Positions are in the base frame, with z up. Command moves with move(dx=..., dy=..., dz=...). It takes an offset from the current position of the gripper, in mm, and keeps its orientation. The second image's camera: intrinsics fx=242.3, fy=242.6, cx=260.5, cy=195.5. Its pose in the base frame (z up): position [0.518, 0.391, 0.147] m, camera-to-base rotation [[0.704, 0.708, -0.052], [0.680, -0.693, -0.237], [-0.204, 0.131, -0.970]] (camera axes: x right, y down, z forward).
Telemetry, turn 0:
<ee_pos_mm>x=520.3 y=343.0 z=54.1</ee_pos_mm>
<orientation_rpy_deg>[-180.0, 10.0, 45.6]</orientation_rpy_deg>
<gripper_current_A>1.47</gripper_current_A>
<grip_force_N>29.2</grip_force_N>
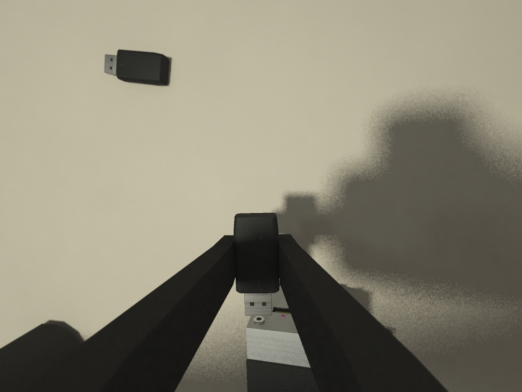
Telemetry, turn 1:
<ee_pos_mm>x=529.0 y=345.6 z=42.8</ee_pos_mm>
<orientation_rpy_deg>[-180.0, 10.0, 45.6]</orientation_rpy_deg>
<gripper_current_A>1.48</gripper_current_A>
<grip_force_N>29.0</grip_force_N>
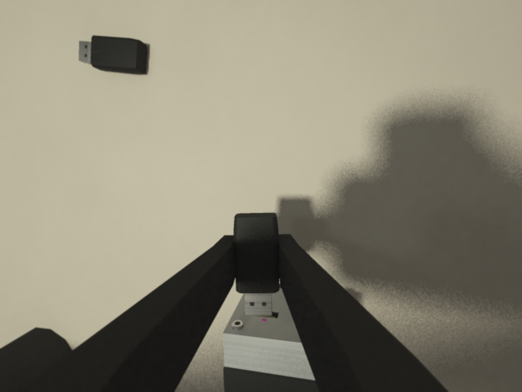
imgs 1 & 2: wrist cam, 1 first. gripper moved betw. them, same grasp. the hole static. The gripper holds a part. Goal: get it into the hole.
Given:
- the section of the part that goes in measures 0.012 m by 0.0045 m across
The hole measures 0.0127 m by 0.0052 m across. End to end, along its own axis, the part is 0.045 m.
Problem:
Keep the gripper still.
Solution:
move(dx=0.0, dy=0.0, dz=0.0)

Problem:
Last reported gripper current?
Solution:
1.48 A

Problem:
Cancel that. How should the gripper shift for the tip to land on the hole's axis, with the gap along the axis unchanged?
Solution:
move(dx=0.1, dy=0.1, dz=-15.7)
